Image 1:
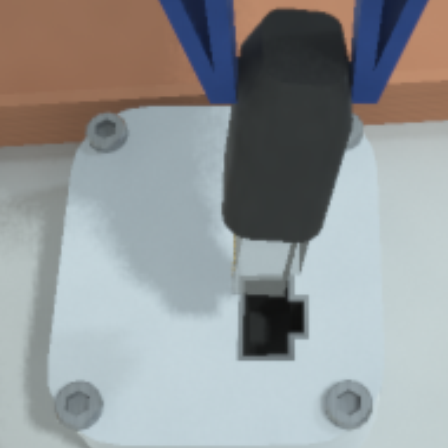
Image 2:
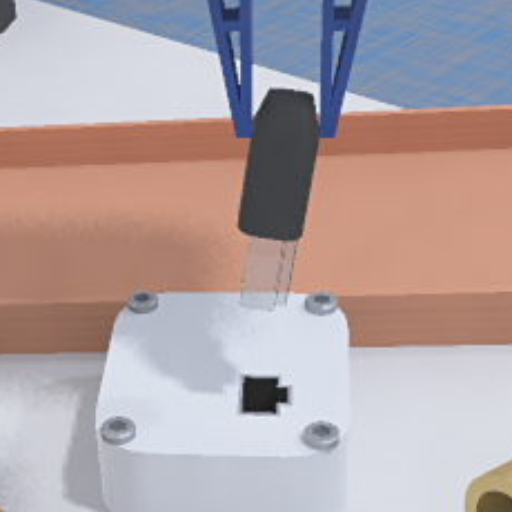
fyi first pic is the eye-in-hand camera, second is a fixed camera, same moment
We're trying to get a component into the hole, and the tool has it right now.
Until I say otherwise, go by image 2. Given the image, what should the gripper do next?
Swing the component's tail end 10.0° left and 9.6° toward the camera, pivoting on its leading end. Then slide it straight in.
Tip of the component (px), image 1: (258, 257)
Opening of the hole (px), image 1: (266, 317)
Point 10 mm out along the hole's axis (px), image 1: (263, 293)
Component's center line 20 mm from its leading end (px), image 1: (277, 165)
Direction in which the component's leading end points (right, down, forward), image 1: [-0.14, 0.62, 0.77]
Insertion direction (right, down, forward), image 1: [0.02, 0.48, 0.88]
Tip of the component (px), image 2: (257, 297)
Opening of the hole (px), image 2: (259, 394)
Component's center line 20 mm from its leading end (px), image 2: (273, 200)
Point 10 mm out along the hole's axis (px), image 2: (258, 354)
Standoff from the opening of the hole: 23 mm
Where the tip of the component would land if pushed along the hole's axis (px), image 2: (259, 394)
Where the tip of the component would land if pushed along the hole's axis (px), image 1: (266, 316)
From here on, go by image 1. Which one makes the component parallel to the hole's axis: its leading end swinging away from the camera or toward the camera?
Away
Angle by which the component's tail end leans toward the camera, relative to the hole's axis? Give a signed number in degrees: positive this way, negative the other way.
-8.6
